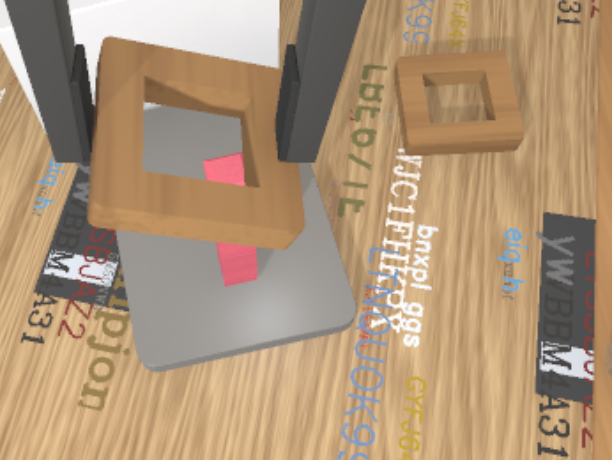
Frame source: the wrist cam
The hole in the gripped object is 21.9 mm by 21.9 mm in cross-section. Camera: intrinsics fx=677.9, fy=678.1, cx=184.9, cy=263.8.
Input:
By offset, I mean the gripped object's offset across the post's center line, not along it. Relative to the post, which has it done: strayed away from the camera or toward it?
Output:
toward
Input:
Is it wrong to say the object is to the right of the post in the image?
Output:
Yes
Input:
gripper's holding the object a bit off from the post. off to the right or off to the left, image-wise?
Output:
to the left
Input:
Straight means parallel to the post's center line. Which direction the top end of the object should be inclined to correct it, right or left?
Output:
It should be inclined to the left.
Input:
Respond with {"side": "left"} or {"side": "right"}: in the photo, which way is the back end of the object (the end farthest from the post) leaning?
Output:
{"side": "right"}
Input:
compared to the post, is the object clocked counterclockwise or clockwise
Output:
clockwise
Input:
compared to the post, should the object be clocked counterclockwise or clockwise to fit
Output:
counterclockwise
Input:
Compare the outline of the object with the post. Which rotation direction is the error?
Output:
Clockwise
